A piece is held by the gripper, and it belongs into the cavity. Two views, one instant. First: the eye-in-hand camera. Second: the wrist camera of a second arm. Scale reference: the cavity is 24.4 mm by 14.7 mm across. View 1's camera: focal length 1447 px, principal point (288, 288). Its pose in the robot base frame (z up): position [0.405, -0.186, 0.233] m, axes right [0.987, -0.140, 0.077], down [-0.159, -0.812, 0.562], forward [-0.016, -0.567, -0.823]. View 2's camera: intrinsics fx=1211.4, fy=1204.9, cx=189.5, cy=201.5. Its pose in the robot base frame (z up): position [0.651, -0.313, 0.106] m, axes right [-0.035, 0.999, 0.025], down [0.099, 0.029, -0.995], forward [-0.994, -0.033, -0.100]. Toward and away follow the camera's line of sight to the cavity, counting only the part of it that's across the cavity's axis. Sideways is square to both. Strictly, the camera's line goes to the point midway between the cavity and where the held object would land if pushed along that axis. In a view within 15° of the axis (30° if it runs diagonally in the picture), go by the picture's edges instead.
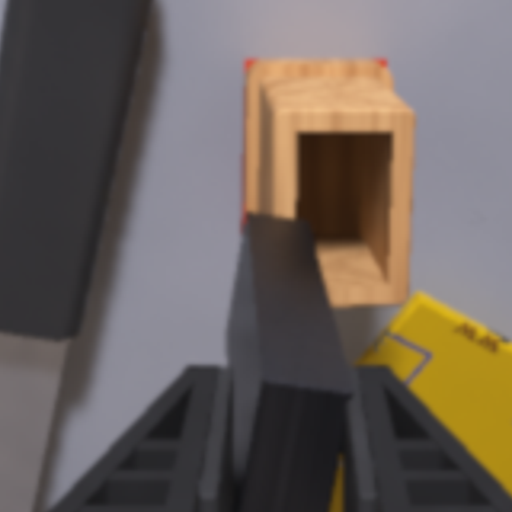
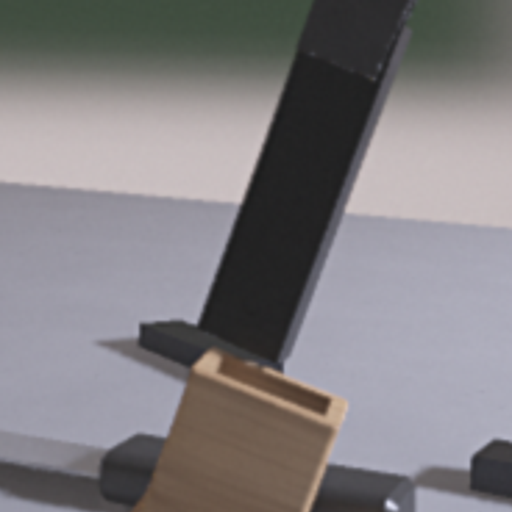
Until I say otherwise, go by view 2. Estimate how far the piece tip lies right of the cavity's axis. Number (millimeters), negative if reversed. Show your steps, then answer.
Tip at (242, 343), cavity at (272, 384)
Gap along the axis ≈ 2.5 mm
Pushed straight in, it lands at (238, 354)
Its miss has a component of 42.3 px left
Scale that way ≈ 4.86 px/mm
Offset = 42.3 / 4.86 = 8.7 mm
Answer: -8.7

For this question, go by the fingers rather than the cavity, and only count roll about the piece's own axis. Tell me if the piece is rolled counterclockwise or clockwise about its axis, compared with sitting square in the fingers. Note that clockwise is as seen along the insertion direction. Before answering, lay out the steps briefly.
Across its tip, its midline runs from (202, 326) to (283, 361)
Square in the fingers, that would run from (200, 327) to (284, 360)
So it's rolled about 10° clockwise
Answer: clockwise

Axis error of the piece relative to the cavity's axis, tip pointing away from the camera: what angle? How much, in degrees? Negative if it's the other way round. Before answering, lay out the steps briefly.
If it were straight, the piece would be seen about 75° from end-on
It's seen about 77° from end-on
Its rear end leans 77 - 75 = 2° farther from the camera, so its tip points closer to the camera
Answer: -2

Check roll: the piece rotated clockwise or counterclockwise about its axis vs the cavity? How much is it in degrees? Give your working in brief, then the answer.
Across its tip, its midline runs from (202, 326) to (283, 361)
Matched to the cavity, that would run from (200, 327) to (284, 360)
So it's rolled about 9° clockwise
Answer: 9° clockwise

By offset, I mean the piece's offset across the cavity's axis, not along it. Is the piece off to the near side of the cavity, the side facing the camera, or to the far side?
far
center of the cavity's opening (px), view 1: (343, 210)
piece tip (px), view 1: (266, 276)
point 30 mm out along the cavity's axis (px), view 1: (370, 261)
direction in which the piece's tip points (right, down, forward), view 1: [-0.05, -0.28, 0.96]
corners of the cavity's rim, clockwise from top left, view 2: (223, 354), (333, 398), (325, 417), (209, 370)
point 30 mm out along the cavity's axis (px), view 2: (323, 247)
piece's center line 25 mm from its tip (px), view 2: (282, 234)
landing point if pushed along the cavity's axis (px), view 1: (265, 271)
